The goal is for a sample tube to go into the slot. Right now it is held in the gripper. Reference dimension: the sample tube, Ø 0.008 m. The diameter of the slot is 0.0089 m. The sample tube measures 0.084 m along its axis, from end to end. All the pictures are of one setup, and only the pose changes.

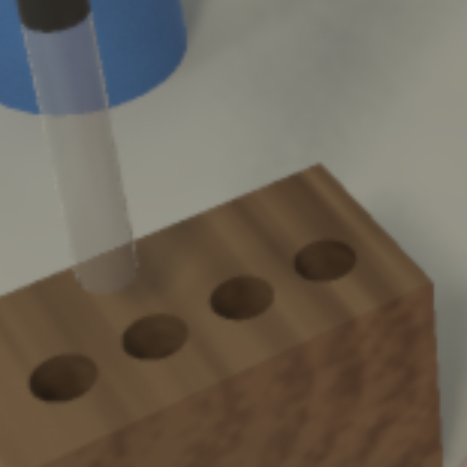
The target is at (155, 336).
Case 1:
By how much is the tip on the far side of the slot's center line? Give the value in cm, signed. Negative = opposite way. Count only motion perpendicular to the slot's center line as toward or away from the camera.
0.23
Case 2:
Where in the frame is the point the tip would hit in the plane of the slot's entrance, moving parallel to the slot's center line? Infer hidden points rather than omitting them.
(119, 332)
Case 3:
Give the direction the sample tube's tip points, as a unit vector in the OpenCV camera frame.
[-0.01, 0.82, 0.57]

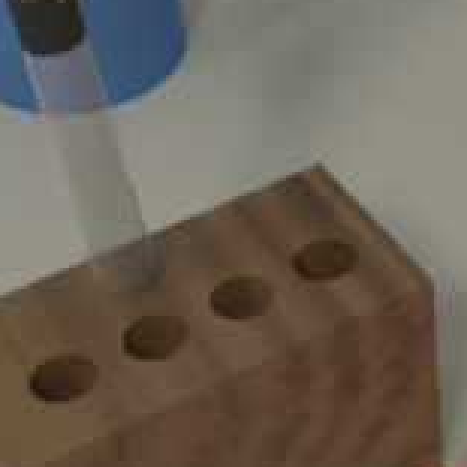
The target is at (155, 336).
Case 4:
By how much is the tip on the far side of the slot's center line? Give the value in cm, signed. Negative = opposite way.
1.07
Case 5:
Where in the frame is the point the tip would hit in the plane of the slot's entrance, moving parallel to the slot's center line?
(128, 287)
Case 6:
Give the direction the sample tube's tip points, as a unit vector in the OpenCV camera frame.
[0.05, 0.78, 0.62]

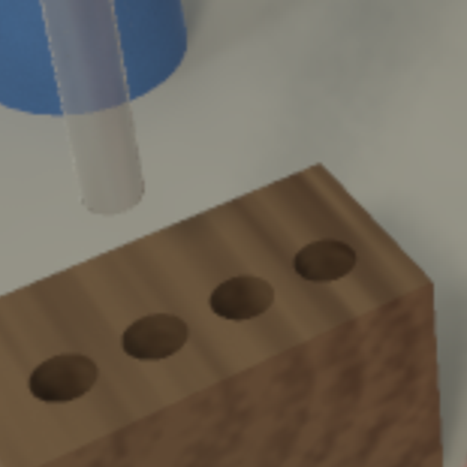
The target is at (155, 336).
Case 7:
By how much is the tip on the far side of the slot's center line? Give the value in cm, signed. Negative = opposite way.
0.14
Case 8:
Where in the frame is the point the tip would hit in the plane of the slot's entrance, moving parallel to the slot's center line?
(138, 332)
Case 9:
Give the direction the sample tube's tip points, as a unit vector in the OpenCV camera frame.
[-0.01, 0.82, 0.57]

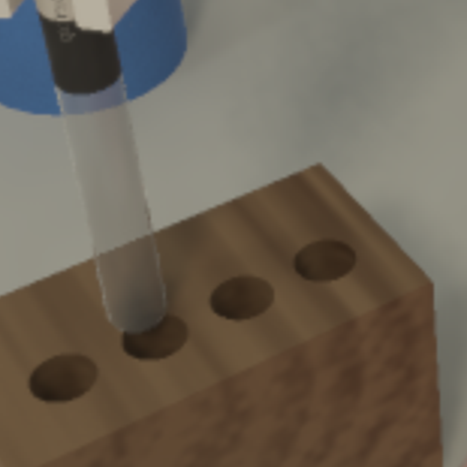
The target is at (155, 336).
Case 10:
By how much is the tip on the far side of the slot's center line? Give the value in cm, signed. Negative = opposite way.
0.49
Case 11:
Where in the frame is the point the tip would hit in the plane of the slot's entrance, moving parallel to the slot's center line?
(138, 314)
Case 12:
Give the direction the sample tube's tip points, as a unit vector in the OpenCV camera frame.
[-0.01, 0.79, 0.61]

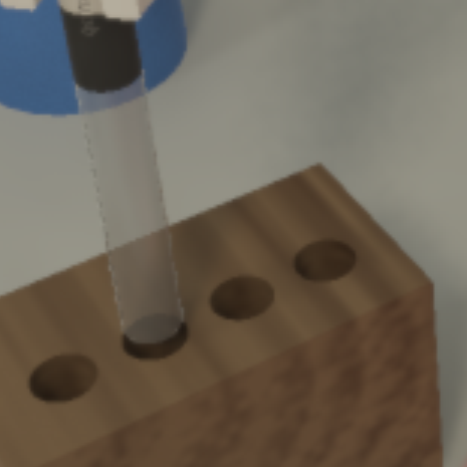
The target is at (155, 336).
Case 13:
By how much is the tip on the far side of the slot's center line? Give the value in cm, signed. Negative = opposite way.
0.00
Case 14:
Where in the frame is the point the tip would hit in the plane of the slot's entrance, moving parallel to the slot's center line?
(155, 336)
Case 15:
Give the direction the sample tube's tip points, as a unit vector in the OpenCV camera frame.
[-0.01, 0.82, 0.57]
